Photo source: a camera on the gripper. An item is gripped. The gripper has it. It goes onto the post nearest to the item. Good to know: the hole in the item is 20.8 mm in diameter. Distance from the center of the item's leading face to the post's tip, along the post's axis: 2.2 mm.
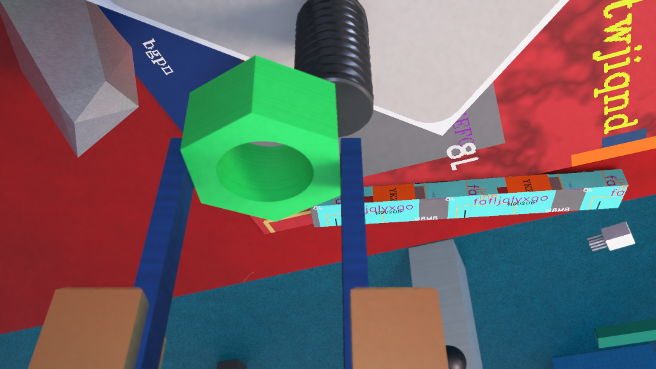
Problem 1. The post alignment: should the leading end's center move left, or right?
right
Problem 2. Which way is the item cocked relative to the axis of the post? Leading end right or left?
left
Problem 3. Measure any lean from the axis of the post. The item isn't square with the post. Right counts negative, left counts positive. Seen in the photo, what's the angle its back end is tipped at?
-2°
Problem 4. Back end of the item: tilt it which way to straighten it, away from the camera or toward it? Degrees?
Toward the camera, 2°
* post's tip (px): [332, 111]
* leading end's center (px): [267, 116]
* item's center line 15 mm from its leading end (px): [265, 166]
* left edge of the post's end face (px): [294, 109]
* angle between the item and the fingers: 3 deg
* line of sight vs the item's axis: 46 deg
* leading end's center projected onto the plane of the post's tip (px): [268, 110]
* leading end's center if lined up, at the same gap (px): [332, 117]
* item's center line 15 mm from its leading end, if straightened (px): [263, 165]
